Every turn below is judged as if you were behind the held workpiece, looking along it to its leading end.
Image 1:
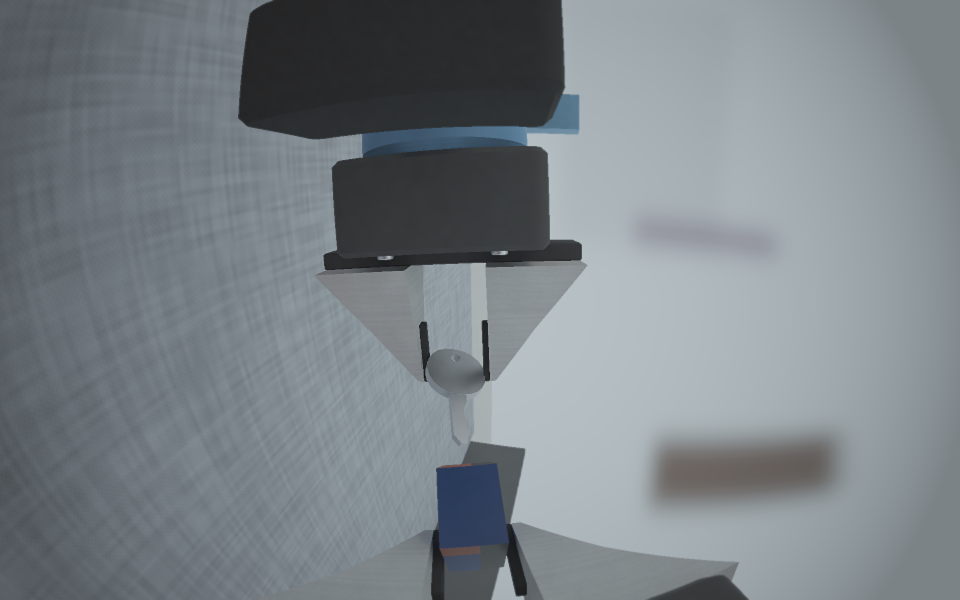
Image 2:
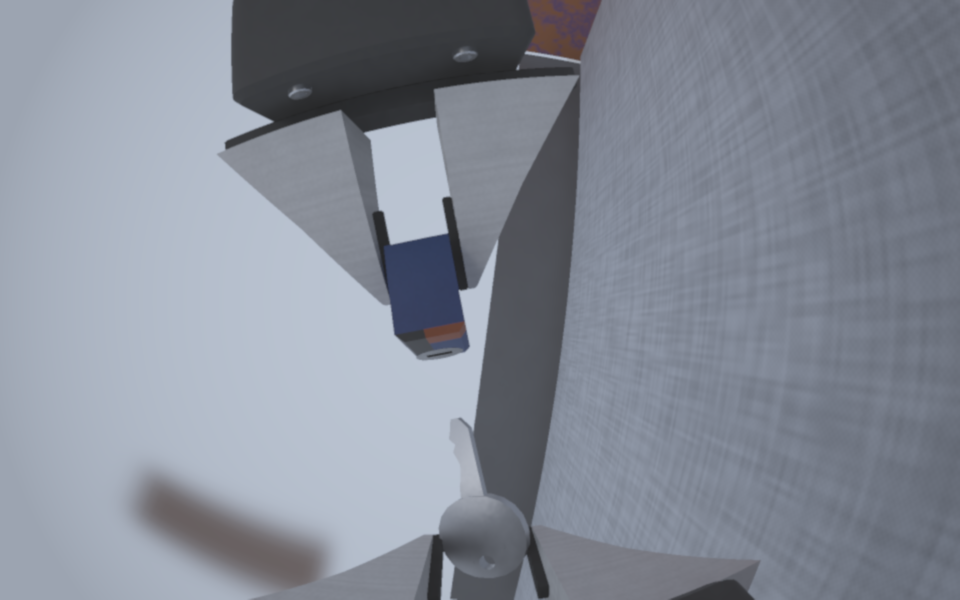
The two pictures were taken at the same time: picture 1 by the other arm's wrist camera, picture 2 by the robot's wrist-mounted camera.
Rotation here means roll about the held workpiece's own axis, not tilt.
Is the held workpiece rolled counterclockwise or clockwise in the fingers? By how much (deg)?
22° counterclockwise
